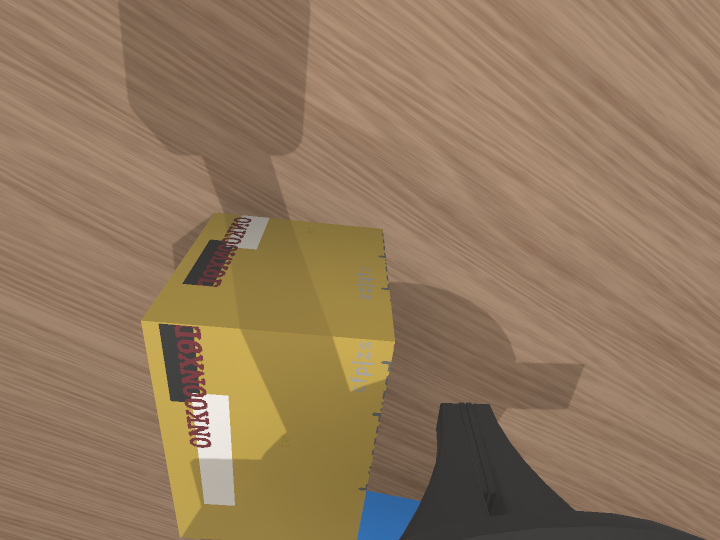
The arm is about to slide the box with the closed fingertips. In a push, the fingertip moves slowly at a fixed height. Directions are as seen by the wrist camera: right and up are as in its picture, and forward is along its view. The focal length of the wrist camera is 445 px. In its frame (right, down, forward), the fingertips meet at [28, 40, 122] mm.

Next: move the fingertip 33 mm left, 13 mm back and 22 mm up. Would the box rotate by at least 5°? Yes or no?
Yes

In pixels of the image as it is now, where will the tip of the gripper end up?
[338, 343]

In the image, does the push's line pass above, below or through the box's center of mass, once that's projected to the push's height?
Above it
